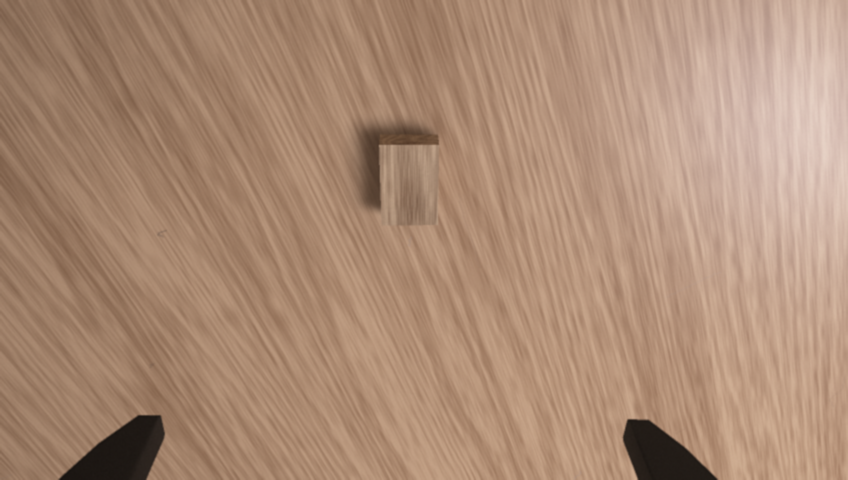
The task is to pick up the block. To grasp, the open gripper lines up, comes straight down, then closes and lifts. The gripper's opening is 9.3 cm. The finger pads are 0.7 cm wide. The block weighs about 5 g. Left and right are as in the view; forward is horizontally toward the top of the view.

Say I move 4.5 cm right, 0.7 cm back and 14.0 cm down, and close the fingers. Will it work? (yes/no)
no

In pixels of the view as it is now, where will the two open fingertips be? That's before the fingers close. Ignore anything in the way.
(398, 171) and (634, 176)

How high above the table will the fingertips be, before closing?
0.3 cm
